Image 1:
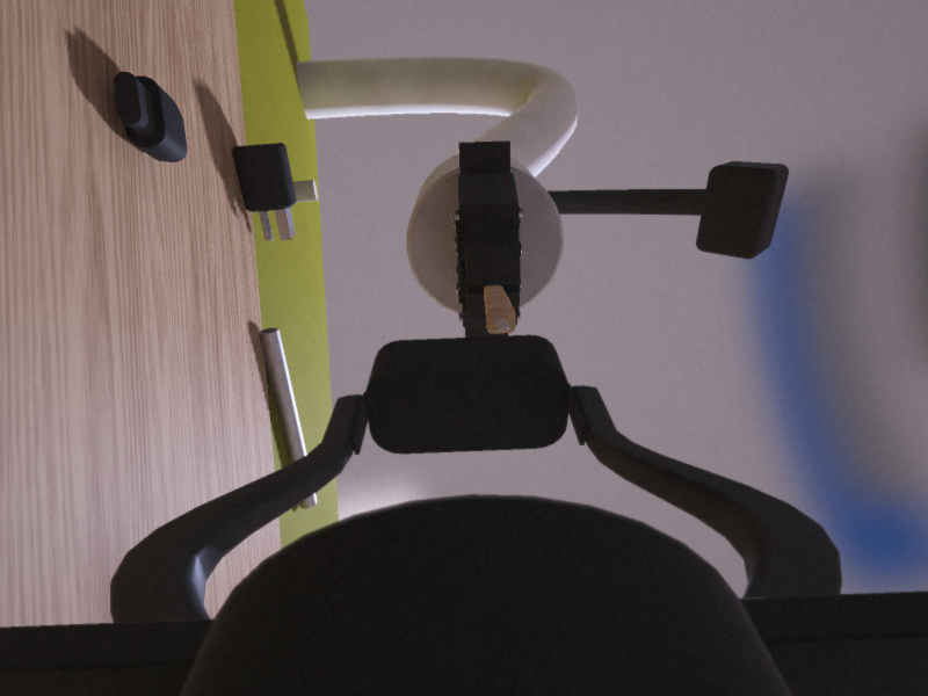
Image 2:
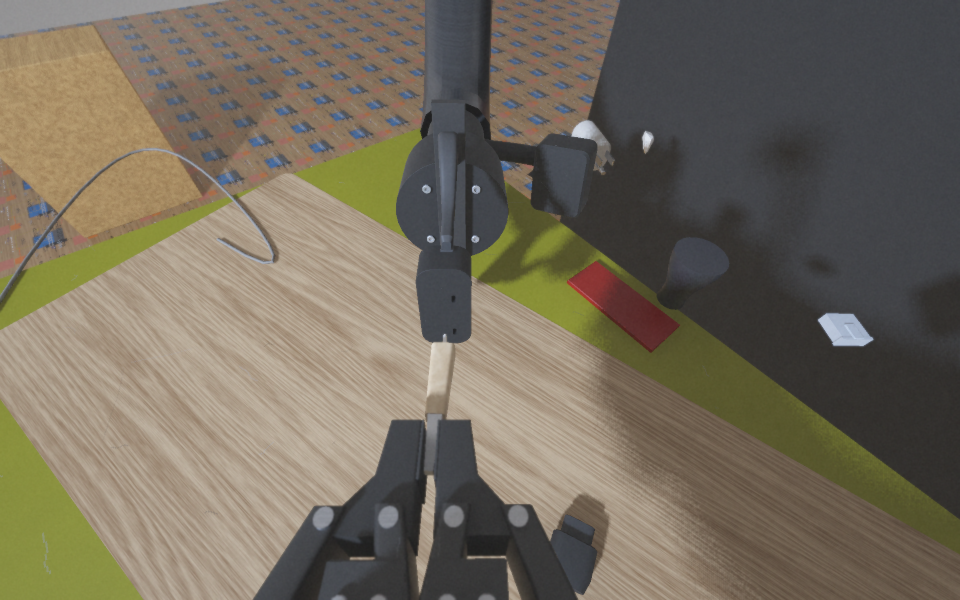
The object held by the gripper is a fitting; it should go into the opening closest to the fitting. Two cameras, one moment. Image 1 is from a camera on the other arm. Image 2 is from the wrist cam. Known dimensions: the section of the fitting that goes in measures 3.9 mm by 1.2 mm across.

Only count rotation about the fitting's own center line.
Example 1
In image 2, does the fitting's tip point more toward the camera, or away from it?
Away
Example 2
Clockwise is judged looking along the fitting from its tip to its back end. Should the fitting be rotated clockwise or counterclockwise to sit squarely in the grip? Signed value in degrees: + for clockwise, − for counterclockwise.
0
